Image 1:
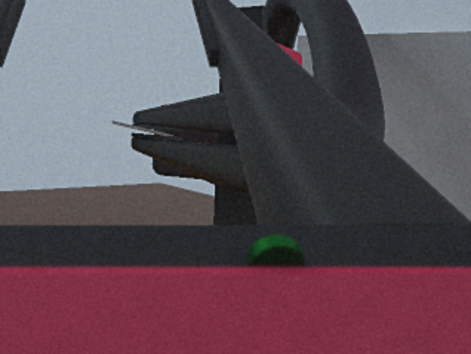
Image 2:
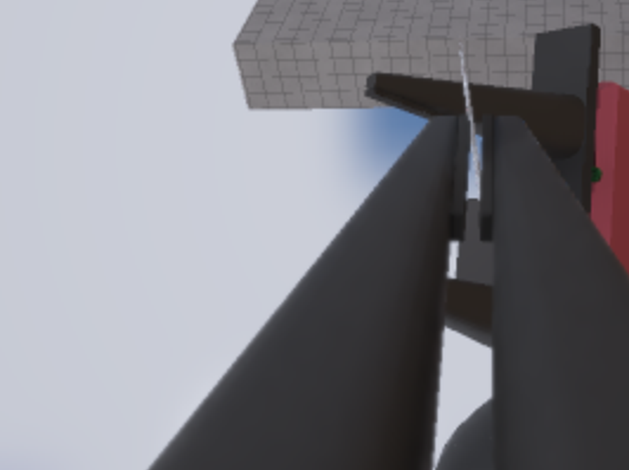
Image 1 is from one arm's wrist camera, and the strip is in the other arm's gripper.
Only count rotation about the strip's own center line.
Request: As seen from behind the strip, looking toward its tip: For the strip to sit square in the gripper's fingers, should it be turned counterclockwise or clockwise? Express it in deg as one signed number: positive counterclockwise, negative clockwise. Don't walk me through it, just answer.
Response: -9
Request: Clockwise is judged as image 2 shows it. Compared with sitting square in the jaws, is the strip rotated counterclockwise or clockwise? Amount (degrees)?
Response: Counterclockwise, 9°
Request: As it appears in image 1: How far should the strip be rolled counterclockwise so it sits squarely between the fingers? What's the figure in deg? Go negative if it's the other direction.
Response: 9
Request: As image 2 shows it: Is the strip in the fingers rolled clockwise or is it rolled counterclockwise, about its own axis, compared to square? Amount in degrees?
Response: Counterclockwise, 9°
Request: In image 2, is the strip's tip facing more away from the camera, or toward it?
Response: Away
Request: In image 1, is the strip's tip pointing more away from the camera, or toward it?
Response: Toward
